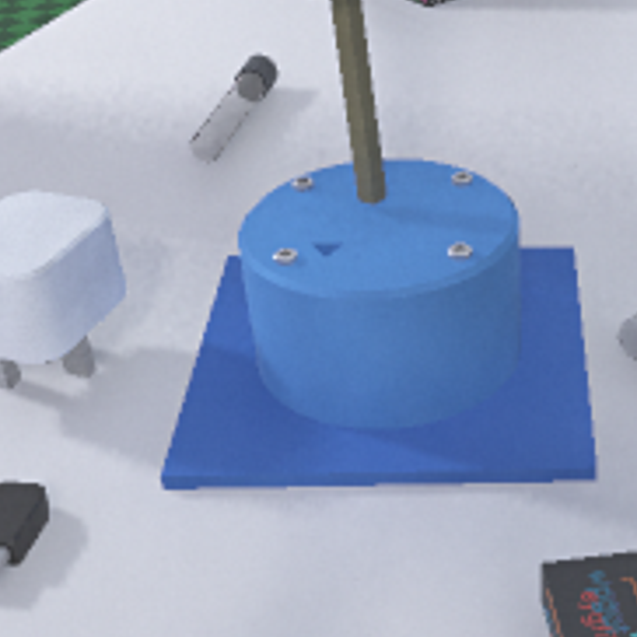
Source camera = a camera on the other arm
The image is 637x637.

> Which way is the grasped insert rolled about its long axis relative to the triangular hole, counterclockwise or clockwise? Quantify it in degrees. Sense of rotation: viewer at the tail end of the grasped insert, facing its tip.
Hard to tell from this view: somewhere between 31° clockwise and 23° counterclockwise. A closer look or another angle would help.

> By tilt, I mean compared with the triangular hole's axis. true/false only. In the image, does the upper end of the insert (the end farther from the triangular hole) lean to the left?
true

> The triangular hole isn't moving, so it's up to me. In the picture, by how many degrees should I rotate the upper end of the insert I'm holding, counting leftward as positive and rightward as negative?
-2°

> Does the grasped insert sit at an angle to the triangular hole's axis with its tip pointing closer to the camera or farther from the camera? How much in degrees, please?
closer, 14°

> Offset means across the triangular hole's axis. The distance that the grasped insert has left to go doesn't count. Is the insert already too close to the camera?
No

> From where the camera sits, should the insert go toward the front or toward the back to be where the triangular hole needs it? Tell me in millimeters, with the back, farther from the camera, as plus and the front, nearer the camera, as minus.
-18.7 mm

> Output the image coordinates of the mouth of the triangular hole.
(327, 248)

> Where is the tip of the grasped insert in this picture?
(373, 201)

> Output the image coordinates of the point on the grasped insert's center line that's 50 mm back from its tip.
(347, 8)

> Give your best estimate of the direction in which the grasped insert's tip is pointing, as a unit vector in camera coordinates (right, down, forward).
[0.11, 0.90, 0.41]

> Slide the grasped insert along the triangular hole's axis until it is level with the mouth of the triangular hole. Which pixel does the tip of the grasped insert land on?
(374, 209)

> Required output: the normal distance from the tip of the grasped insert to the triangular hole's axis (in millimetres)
23.1 mm
